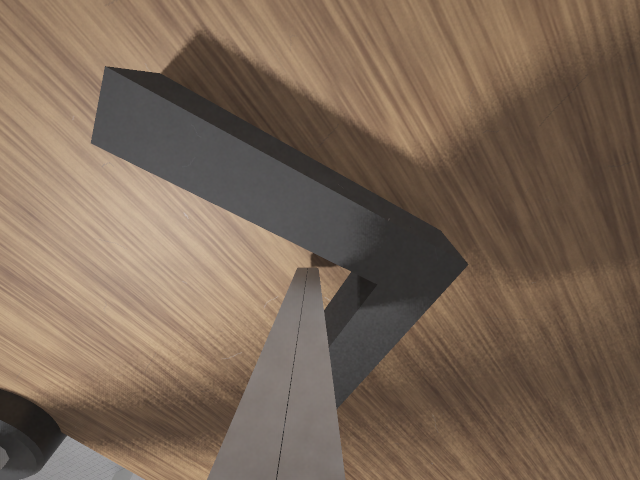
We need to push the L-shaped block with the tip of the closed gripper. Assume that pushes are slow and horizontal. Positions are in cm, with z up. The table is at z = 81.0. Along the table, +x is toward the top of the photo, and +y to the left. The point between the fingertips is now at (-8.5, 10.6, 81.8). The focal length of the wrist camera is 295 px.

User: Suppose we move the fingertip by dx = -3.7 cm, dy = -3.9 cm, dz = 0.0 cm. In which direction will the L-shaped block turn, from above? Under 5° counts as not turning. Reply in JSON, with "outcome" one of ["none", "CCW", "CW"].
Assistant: {"outcome": "none"}

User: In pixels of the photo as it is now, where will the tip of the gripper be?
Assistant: (376, 327)

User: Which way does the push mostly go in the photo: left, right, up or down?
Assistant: right

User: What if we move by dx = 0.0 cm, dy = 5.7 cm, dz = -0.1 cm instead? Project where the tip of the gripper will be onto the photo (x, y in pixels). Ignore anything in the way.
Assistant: (201, 269)

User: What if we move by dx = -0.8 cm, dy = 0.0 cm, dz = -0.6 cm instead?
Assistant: (309, 278)

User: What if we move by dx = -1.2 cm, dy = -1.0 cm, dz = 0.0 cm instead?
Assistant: (327, 290)
